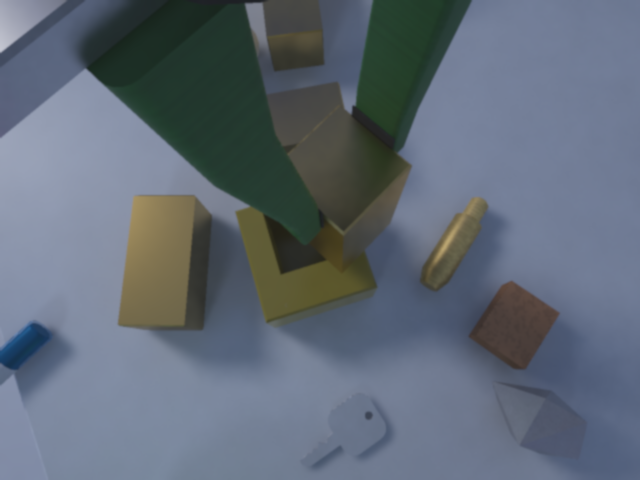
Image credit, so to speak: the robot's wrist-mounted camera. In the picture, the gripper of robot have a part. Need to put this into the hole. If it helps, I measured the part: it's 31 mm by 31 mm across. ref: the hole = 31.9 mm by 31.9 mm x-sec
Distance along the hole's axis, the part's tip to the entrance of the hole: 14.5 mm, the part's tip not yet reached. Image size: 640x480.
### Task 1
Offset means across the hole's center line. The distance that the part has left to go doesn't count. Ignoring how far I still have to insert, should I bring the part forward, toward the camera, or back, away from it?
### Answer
I should bring it back.

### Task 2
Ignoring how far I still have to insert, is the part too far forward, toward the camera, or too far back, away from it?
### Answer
It's too far forward.

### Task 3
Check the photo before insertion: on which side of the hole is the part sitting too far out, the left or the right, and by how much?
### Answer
The right, 17.2 mm

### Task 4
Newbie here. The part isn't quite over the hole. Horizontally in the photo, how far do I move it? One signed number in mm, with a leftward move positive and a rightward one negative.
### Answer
+17.2 mm

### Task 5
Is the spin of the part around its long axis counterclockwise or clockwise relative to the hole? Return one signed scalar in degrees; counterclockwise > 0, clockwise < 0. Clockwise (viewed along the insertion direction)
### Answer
29
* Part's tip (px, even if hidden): (340, 225)
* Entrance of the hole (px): (303, 233)
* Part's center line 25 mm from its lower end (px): (340, 207)
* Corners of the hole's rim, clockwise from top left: (262, 212), (325, 193), (345, 254), (280, 274)
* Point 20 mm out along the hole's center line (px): (300, 220)
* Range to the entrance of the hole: 21.8 cm
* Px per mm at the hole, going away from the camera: 2.0
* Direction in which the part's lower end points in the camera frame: [0.03, 0.26, 0.97]
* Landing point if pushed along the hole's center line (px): (340, 234)
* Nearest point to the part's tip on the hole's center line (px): (301, 224)
